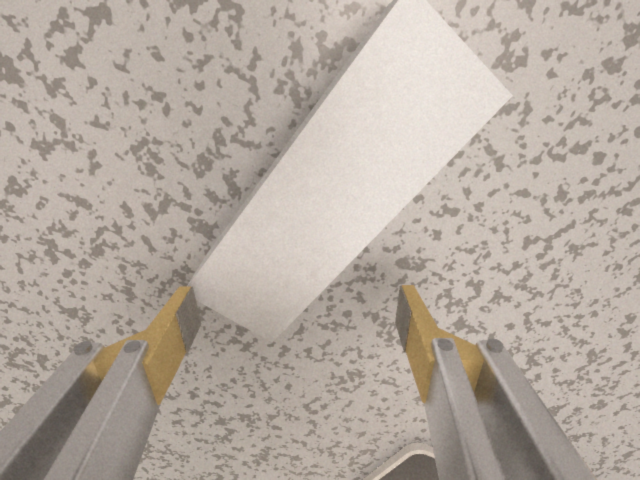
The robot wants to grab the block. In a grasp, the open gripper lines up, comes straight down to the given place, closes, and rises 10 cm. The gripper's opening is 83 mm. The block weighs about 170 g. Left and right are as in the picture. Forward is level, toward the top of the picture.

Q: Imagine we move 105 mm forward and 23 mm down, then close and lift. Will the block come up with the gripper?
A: No

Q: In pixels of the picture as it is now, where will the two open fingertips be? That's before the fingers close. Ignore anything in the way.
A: [166, 6] and [418, 4]

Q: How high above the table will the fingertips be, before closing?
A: 12 mm

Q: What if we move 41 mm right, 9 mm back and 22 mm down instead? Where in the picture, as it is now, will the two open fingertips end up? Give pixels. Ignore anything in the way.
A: [299, 291] and [469, 290]

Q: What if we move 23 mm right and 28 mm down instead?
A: [263, 269] and [433, 268]

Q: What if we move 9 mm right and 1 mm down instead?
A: [220, 304] and [419, 303]
